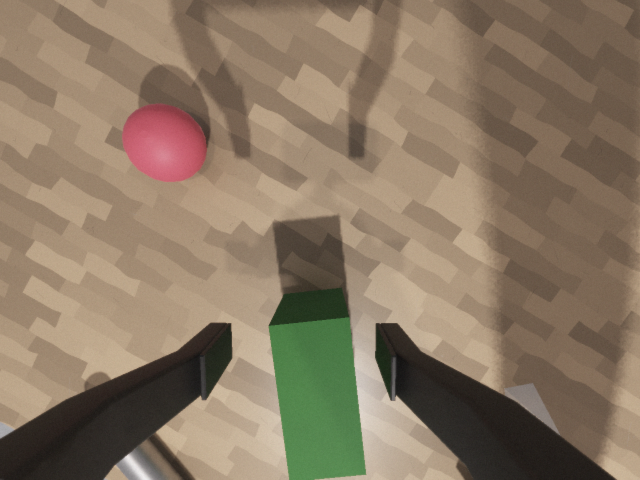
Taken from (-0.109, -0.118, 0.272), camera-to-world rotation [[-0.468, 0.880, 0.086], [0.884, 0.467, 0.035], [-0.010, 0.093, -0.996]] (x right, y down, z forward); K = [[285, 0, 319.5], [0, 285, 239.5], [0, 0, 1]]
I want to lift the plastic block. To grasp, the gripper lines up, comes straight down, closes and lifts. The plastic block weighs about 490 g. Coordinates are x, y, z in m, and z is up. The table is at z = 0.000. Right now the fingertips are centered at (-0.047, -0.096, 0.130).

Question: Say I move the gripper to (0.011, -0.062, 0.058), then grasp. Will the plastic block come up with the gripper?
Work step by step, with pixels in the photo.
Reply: Open fingertips: (267, 381) and (361, 381)
Their height above the table: 0.058 m
Way in: clear.
The fingers overlap it by 0.022 m from their tips.
Width at the pads: 0.058 m
Once gripped, the pads press on it about 5° from head-on.
Weight: about 490 g
Center of mass: (319, 371), 0.002 m horizontally from the middle of where it's gripped
The pads can hold that.
Answer: Yes
